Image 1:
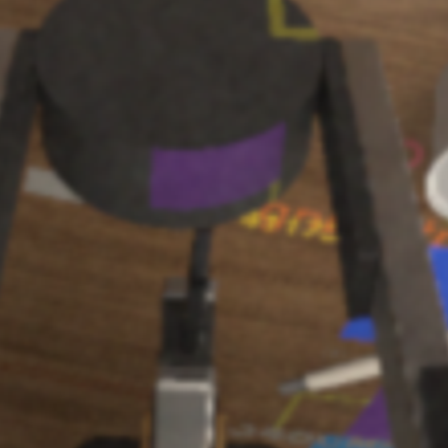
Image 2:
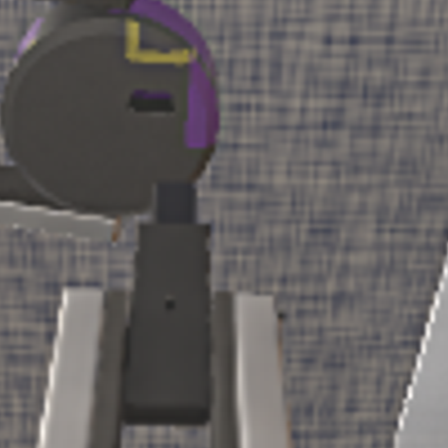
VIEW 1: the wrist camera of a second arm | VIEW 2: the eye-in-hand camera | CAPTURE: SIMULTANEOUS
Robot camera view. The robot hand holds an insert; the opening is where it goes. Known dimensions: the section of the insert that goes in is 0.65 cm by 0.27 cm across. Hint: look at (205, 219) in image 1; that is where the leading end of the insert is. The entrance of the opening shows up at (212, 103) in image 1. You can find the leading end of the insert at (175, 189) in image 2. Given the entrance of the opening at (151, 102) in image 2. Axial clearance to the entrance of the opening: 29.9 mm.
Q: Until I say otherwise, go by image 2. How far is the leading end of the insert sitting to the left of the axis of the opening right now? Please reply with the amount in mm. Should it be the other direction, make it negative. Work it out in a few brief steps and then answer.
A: Leading end at (175, 189), opening at (151, 102)
Gap along the axis ≈ 29.9 mm
Pushed straight in, it lands at (178, 103)
Its miss has a component of 27.7 px right
Scale that way ≈ 6.34 px/mm
Offset = 27.7 / 6.34 = 4.4 mm
=> -4.4

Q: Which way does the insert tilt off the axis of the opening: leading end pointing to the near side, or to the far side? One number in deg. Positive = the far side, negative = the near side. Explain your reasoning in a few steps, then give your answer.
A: If it were straight, the insert would be seen about 27° from end-on
It's seen about 29° from end-on
Its rear end leans 29 - 27 = 2° to the far side, so its leading end points to the near side
=> -2
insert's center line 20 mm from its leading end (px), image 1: (196, 293)
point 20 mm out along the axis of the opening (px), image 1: (206, 198)
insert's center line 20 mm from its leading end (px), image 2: (171, 268)
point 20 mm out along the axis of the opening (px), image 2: (146, 156)
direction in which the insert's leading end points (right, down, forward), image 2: [-0.01, -0.30, 0.96]
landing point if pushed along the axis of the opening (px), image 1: (212, 81)
